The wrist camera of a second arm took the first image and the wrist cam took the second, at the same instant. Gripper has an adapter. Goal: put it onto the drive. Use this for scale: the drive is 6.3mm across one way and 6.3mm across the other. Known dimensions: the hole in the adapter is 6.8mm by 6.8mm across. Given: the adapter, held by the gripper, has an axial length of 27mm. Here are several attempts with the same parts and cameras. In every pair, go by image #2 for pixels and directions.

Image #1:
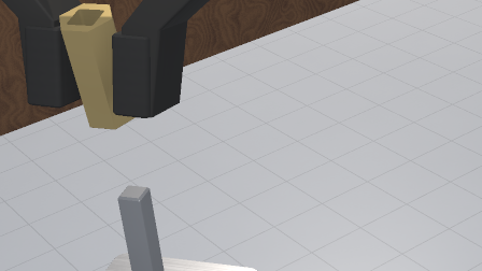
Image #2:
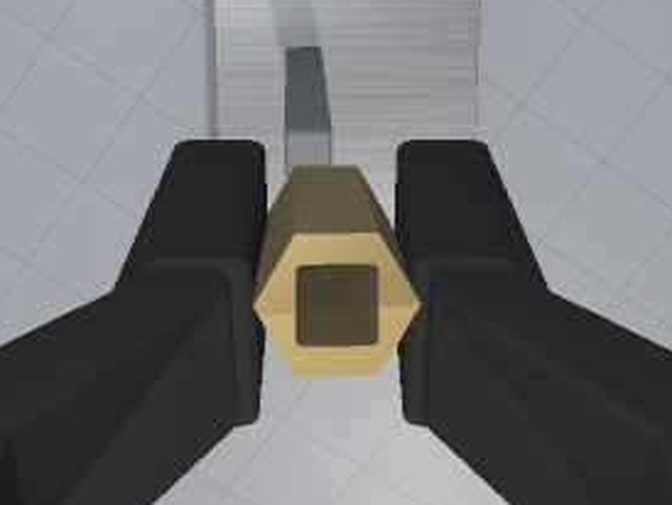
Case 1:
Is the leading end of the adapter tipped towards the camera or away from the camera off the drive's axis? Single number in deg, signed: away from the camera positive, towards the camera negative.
8

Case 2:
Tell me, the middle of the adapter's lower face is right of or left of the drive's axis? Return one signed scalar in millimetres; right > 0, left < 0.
1.6

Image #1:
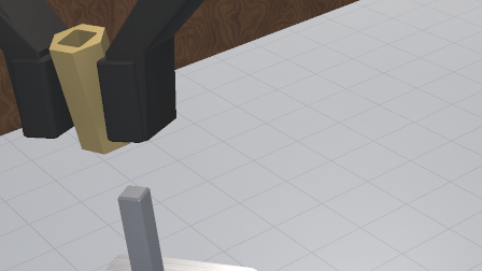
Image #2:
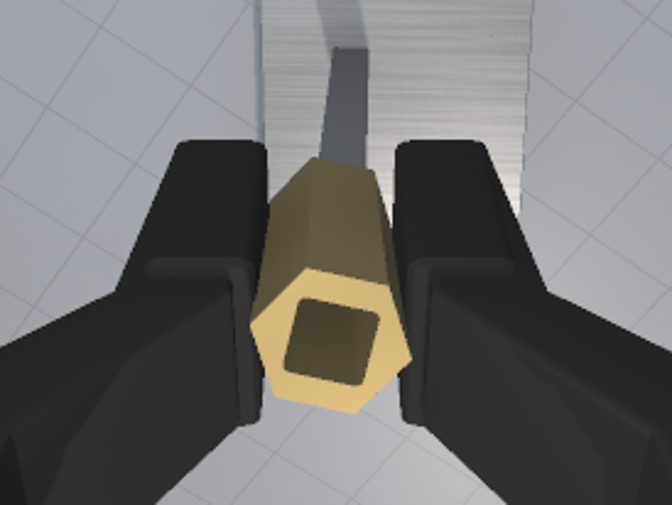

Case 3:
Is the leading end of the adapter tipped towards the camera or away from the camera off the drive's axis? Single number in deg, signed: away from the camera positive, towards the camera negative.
6

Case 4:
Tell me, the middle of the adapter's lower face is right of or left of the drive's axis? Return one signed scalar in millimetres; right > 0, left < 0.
-1.0
